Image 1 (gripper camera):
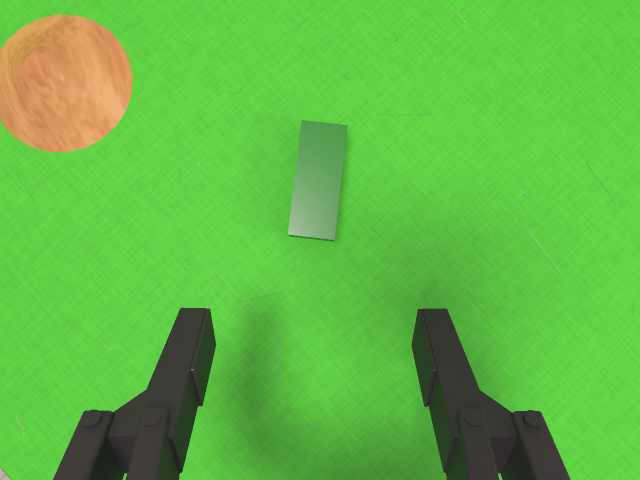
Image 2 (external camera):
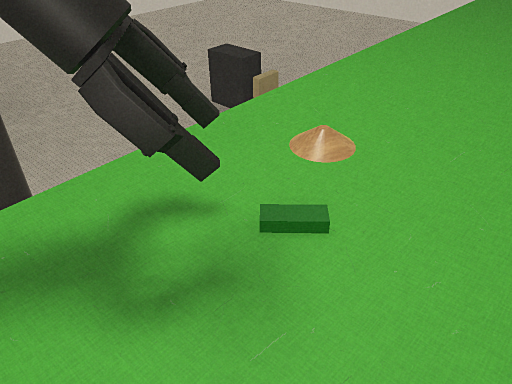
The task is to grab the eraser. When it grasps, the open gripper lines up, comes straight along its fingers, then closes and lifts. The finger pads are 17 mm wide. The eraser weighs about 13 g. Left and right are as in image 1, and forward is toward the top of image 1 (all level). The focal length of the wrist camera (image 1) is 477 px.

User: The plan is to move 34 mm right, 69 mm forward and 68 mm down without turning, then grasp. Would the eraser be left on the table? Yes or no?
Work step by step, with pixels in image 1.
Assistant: Open fingertips: [315, 168] and [452, 169]
Their height above the table: 12 mm
Way in: a finger hits the eraser at [296, 189].
Answer: Yes

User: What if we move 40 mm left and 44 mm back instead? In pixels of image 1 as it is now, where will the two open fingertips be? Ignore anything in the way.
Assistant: [89, 464] and [295, 464]

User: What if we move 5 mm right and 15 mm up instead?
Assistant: [220, 332] and [442, 333]
